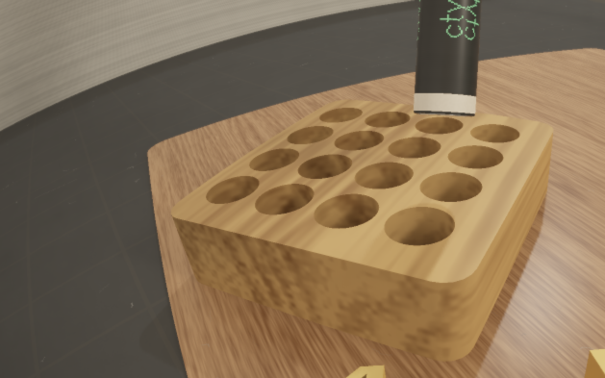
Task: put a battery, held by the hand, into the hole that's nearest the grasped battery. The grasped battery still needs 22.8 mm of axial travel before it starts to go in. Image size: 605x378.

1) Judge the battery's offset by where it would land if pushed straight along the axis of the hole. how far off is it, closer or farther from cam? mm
farther, 2.8 mm
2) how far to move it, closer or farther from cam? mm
closer, 2.8 mm
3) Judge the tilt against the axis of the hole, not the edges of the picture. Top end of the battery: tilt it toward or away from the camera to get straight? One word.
toward
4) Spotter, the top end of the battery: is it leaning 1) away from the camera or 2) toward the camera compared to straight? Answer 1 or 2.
1
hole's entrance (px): (451, 186)
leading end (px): (444, 115)
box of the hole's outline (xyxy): [419, 172, 482, 202]
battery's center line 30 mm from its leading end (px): (449, 17)
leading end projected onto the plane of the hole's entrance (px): (445, 182)
